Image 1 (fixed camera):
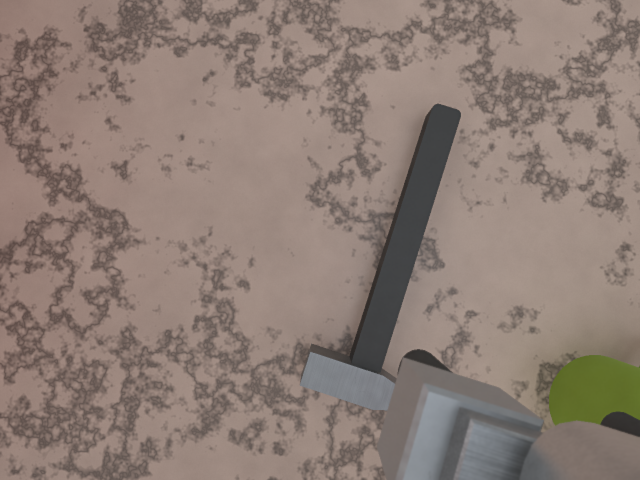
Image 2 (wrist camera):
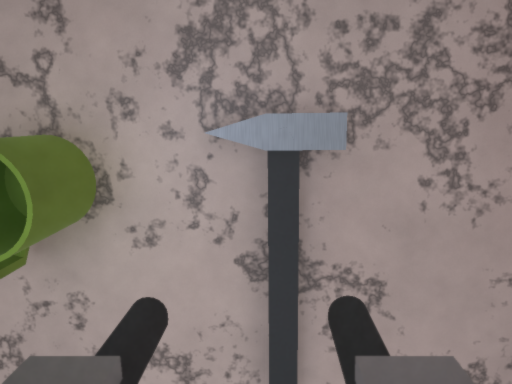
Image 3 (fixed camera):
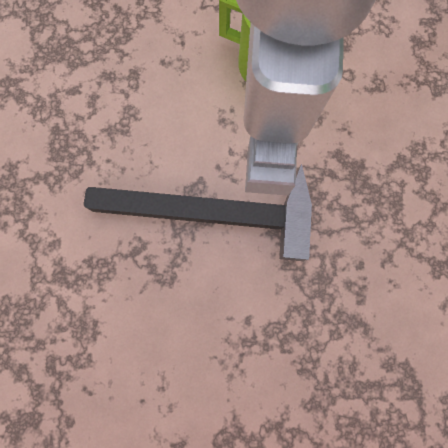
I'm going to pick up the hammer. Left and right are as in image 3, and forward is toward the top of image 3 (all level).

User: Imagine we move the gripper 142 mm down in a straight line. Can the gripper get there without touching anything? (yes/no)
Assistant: yes
